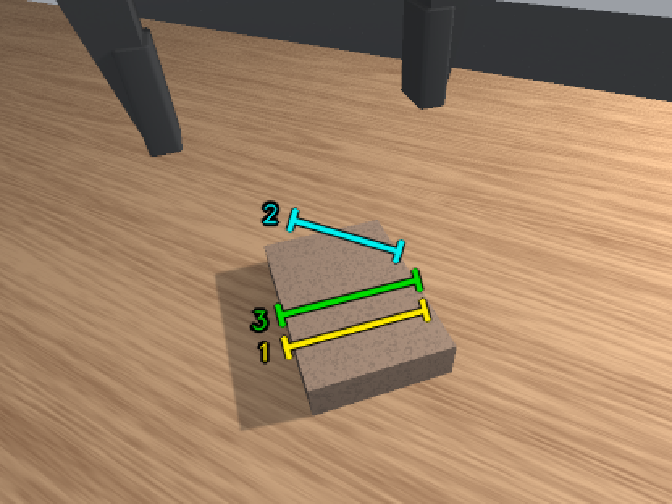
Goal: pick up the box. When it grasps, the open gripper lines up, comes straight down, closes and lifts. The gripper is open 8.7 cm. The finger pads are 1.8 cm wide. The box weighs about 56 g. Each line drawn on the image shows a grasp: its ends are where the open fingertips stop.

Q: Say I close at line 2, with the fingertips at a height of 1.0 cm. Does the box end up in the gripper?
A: No
